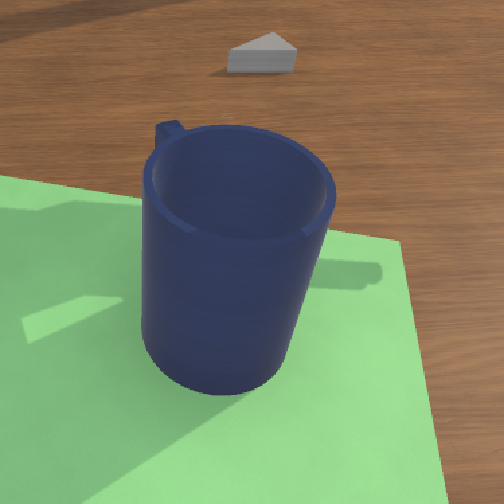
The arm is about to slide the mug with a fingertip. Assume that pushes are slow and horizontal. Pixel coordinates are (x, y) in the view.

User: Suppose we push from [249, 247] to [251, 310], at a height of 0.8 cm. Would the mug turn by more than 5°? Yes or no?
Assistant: Yes
